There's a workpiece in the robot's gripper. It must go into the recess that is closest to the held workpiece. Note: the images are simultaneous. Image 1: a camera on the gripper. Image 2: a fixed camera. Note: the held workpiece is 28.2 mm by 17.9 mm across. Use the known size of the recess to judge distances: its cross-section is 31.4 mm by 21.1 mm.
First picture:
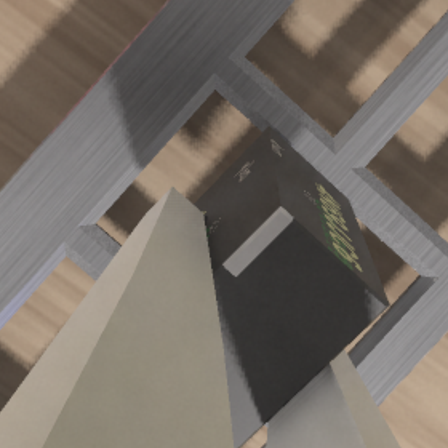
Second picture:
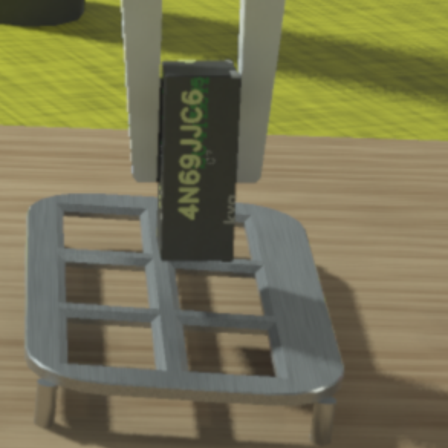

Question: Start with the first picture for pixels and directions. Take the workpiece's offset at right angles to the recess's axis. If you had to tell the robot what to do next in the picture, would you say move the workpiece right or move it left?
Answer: I'd say move it left.

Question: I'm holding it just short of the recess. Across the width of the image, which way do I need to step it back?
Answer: To the left.

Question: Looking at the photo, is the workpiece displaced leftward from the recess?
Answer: No

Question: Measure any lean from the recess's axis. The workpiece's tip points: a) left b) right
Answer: b

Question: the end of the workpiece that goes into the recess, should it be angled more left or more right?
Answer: left

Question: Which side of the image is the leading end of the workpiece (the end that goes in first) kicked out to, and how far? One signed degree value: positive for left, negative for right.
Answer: -4°

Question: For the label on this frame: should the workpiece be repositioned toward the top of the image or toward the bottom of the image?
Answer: Top

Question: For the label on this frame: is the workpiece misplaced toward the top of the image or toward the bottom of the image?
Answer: Bottom

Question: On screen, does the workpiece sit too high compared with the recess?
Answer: No

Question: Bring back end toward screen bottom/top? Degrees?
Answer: Toward screen top, 9°

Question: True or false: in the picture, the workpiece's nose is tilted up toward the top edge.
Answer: True

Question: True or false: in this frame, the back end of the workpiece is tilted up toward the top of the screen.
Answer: False
